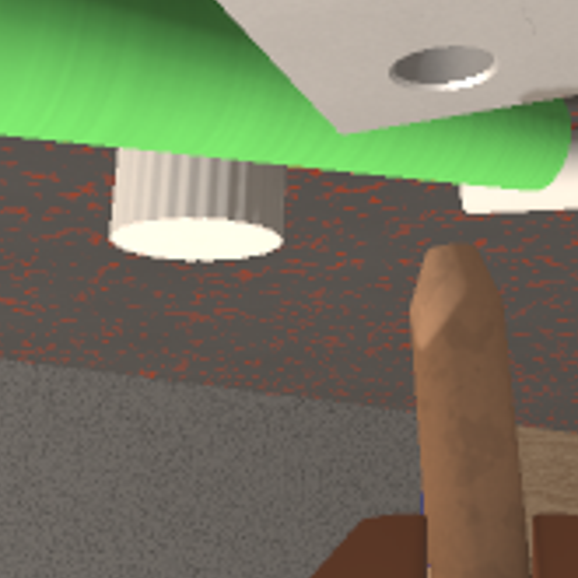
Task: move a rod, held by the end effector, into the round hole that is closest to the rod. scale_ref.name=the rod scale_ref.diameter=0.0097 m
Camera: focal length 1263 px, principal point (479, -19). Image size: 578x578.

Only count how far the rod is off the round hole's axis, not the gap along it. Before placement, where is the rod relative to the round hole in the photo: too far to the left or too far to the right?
It's too far to the left.
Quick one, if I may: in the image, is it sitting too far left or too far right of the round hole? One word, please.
left
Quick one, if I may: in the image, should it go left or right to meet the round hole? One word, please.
right
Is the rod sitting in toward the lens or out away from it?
out
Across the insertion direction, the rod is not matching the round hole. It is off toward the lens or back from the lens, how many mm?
Back from the lens, 1.7 mm.
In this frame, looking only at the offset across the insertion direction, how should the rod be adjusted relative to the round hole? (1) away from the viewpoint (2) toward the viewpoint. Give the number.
2
